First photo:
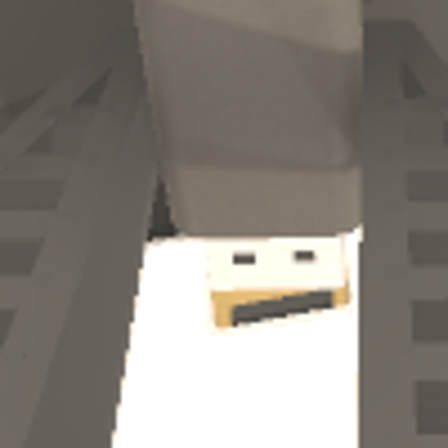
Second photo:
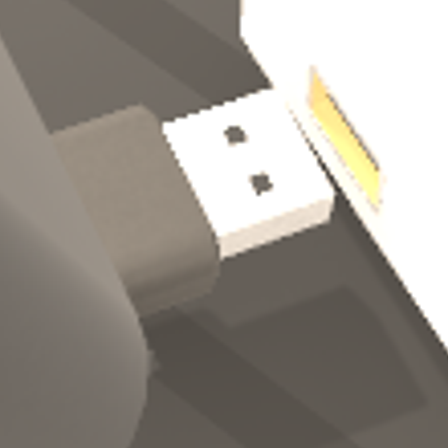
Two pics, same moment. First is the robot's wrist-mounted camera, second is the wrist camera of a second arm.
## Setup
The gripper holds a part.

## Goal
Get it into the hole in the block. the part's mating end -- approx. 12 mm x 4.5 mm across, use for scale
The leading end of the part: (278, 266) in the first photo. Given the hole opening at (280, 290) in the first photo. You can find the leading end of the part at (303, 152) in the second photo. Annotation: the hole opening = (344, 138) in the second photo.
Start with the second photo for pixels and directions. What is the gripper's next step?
Roll the part 10° anticlockwise, as seen from its rear end. Then push it straight in.
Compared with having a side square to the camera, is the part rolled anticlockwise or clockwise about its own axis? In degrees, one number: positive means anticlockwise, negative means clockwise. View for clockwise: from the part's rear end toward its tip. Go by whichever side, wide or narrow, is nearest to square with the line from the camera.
28
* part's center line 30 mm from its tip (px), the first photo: (257, 71)
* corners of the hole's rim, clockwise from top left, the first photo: (208, 276), (343, 251), (352, 304), (214, 330)
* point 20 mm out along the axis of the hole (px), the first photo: (267, 169)
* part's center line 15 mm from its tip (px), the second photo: (148, 206)
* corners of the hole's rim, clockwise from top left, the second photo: (313, 70), (380, 168), (376, 208), (310, 109)
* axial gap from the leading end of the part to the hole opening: 4.1 mm
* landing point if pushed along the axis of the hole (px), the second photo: (344, 138)
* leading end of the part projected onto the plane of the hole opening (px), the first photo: (280, 289)
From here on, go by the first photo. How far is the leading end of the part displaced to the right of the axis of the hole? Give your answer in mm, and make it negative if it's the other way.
0.1
